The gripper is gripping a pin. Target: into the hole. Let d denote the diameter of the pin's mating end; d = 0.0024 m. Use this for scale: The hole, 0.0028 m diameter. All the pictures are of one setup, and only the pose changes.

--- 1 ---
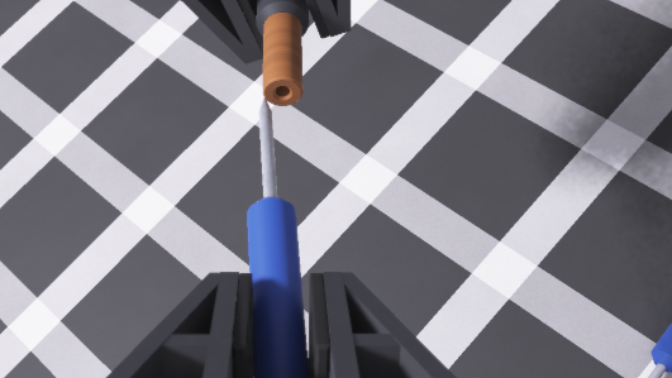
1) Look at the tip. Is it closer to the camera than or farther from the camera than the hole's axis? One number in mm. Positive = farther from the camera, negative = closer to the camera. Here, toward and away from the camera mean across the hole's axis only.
0
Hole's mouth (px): (282, 93)
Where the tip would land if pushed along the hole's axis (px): (264, 92)
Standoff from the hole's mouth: 1 mm

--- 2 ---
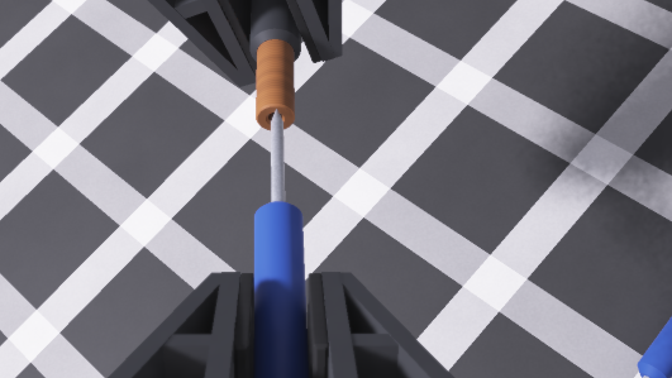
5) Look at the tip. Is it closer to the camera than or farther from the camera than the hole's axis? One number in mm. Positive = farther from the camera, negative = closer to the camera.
-3
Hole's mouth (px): (275, 119)
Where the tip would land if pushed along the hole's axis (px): (276, 109)
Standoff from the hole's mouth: 0 mm

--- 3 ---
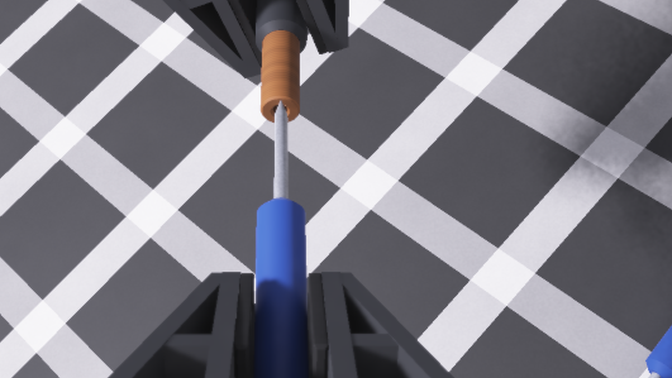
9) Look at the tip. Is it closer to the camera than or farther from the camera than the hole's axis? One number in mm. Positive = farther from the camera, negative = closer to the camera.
-3
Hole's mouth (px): (280, 111)
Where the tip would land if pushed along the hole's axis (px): (281, 100)
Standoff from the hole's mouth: 0 mm

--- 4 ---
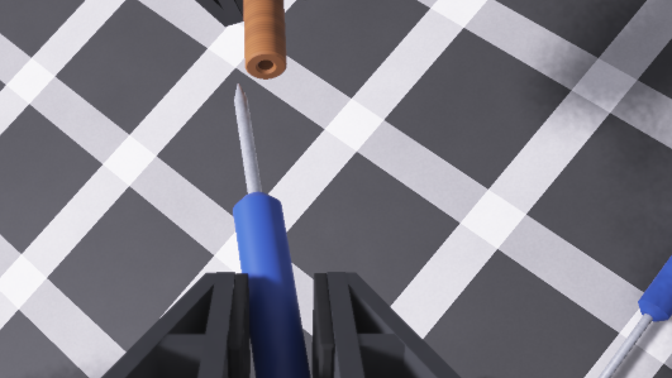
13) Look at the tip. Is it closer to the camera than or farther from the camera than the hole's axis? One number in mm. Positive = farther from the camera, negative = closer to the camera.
2
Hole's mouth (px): (265, 67)
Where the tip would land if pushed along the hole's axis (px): (238, 76)
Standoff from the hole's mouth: 2 mm

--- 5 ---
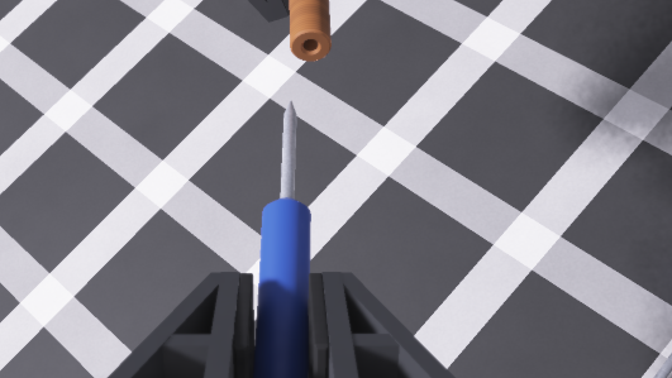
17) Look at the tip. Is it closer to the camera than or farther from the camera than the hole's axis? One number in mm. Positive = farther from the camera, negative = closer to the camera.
8
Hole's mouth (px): (310, 47)
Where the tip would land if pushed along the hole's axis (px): (290, 80)
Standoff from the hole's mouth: 6 mm

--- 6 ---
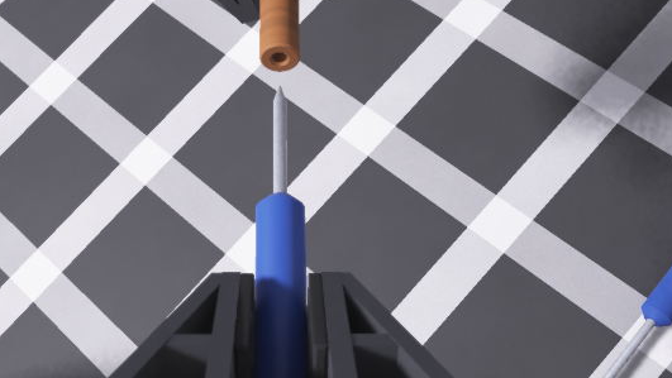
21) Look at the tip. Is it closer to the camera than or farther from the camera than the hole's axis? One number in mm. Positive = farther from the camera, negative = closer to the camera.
0
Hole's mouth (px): (279, 59)
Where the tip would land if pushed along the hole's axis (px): (279, 59)
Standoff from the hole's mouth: 7 mm

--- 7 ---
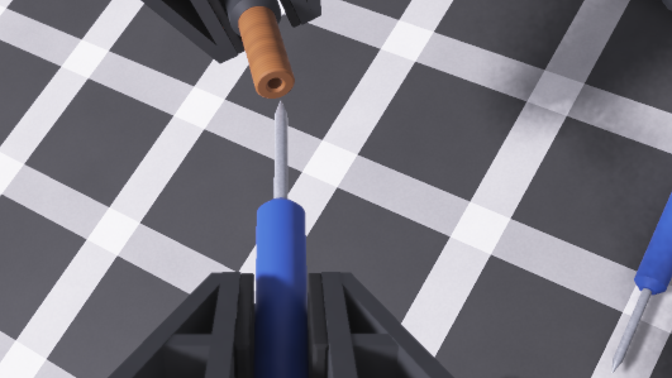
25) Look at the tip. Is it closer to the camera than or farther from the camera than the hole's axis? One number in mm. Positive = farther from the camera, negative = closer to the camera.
1
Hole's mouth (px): (275, 85)
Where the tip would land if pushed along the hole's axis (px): (277, 90)
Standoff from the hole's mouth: 3 mm

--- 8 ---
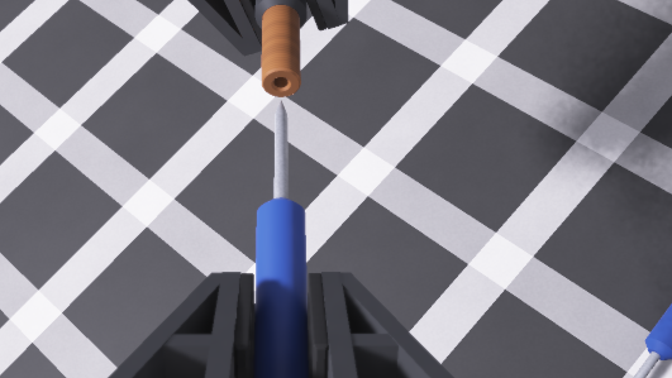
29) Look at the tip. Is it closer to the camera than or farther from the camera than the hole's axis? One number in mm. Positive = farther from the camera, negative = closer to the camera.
0
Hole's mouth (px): (281, 84)
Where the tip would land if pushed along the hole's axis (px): (281, 84)
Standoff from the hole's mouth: 4 mm
